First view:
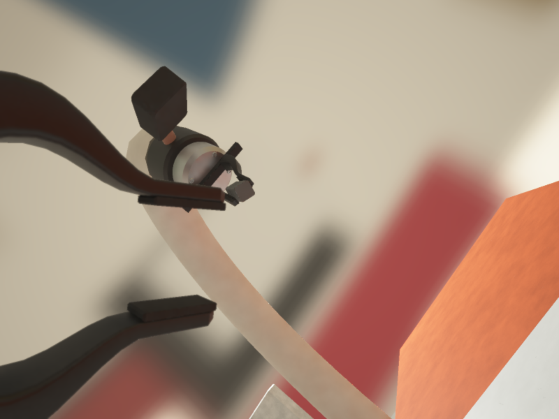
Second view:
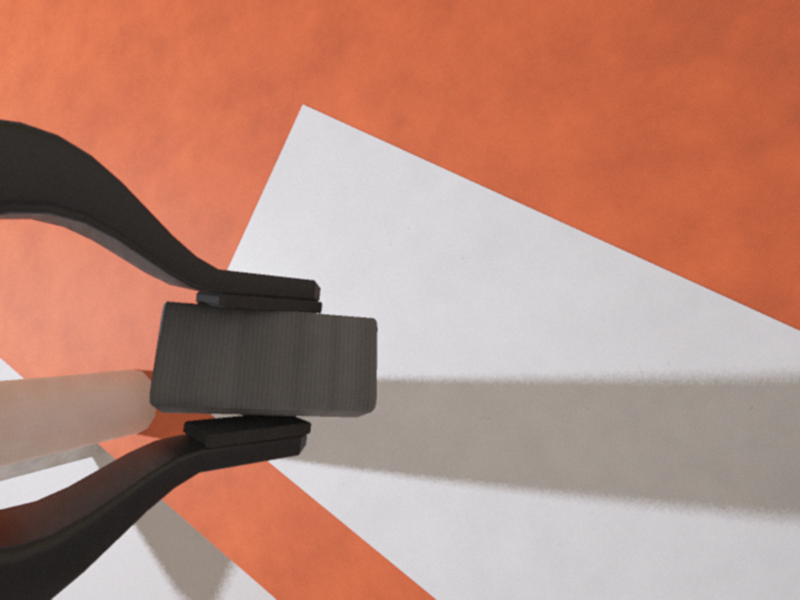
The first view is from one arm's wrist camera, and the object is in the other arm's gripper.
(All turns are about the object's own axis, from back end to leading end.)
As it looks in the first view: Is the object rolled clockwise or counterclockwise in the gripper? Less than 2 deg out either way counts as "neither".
clockwise

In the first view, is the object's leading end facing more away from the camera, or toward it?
toward

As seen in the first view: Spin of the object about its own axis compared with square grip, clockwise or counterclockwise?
clockwise
